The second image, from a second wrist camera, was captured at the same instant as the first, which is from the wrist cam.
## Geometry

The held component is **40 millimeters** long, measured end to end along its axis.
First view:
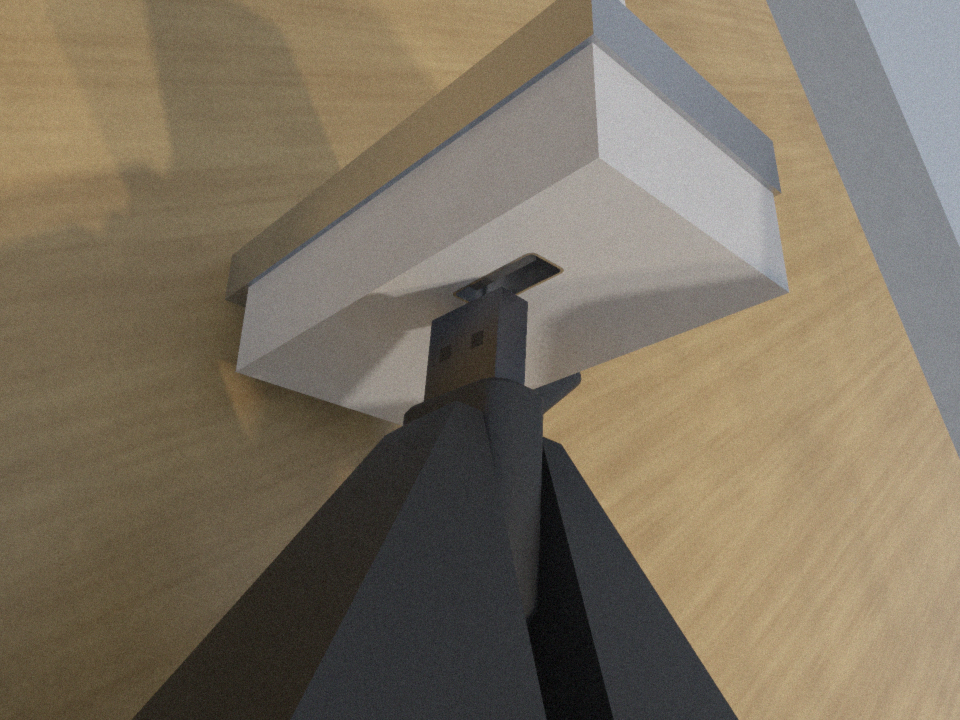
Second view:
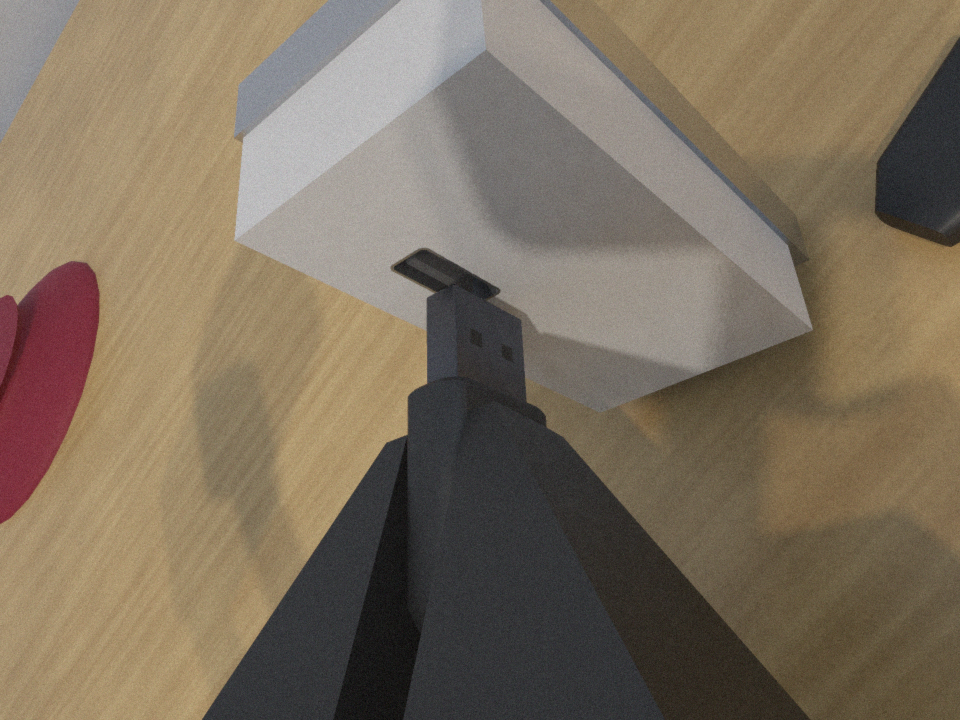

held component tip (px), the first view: (478, 310)
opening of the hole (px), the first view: (506, 282)
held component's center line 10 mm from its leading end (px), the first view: (473, 388)
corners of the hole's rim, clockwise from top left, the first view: (453, 294), (531, 252), (563, 270), (484, 308)
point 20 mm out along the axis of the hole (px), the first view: (506, 449)
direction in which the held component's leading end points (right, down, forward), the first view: [0.06, -0.89, 0.45]
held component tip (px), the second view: (475, 308)
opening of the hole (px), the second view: (447, 279)
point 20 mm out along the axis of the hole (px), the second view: (456, 443)
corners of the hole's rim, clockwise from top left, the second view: (391, 267), (423, 247), (499, 291), (468, 308)
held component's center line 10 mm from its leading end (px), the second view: (478, 386)
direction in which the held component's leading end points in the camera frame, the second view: [-0.04, -0.90, 0.43]
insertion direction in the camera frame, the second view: [-0.07, -0.88, 0.47]
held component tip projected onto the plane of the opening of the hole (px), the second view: (474, 294)
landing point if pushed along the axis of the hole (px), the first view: (479, 296)
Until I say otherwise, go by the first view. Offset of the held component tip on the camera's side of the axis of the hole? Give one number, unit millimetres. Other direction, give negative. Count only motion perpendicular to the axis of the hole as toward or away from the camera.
-3.3
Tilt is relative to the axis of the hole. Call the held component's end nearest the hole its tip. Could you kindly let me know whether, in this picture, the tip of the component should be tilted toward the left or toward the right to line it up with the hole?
The tip should be tilted toward the left.
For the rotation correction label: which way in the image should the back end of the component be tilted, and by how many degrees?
Right, 3°
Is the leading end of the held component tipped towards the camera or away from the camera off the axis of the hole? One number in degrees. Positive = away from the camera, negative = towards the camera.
+2
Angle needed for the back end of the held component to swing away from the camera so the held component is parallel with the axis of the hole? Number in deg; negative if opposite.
+2
